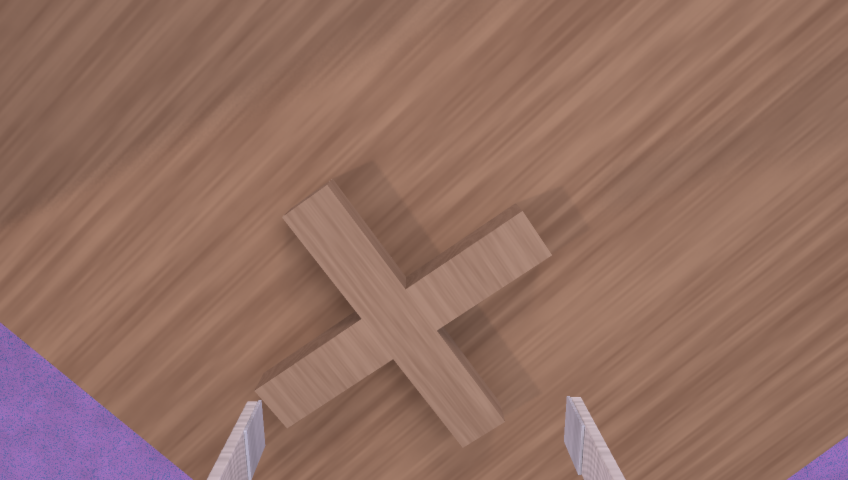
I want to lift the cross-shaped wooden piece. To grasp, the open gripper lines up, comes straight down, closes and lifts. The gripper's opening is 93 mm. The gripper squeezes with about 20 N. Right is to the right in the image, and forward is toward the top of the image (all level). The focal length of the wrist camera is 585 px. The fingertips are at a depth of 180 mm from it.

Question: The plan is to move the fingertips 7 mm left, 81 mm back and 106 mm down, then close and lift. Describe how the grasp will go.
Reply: A finger catches its edge, and pushes it aside.
